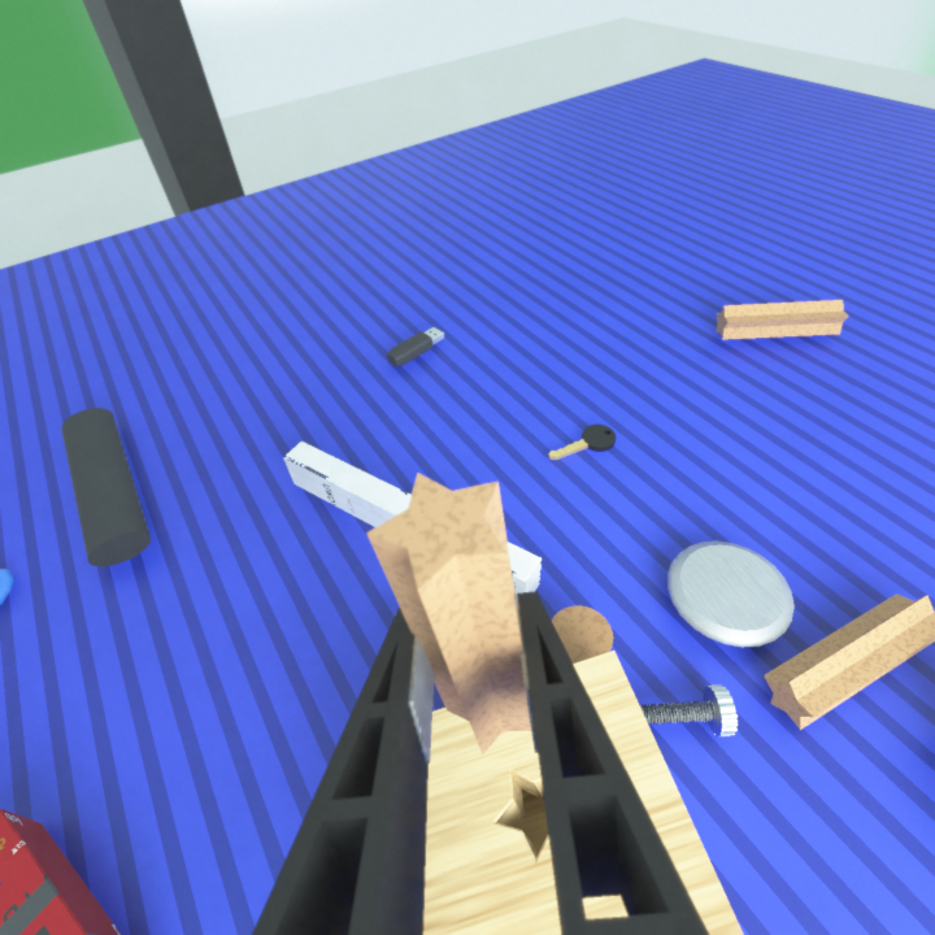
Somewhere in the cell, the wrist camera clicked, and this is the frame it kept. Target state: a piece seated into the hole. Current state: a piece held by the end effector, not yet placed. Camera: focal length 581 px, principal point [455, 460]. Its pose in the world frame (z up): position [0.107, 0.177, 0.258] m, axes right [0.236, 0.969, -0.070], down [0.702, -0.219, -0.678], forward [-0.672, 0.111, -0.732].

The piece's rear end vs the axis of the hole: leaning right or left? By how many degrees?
right, 3.8 degrees
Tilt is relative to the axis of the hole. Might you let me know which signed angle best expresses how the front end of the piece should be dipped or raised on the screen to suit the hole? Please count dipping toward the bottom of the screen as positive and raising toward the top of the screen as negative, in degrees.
-2.0°
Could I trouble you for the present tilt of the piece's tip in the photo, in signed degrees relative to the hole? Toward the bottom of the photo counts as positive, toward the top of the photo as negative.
+2.0°
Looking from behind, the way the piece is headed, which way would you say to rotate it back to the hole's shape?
Counterclockwise.
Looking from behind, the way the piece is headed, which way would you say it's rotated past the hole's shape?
Clockwise.
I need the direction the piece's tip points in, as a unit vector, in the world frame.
[0.02, 0.08, -1.00]
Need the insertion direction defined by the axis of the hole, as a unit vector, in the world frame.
[0.00, 0.15, -0.99]
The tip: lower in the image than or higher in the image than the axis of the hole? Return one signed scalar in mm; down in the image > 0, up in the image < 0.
-13.2
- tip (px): [493, 705]
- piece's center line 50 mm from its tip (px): [466, 612]
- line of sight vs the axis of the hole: 11.3 degrees
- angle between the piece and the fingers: 70.8 degrees
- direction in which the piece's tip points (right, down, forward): [0.15, 0.67, 0.73]
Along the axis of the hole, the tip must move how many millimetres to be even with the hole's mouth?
Hard to tell when looking along the axis: roughly 43 to 65 mm. A side view would settle it.
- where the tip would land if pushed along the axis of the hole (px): [523, 763]
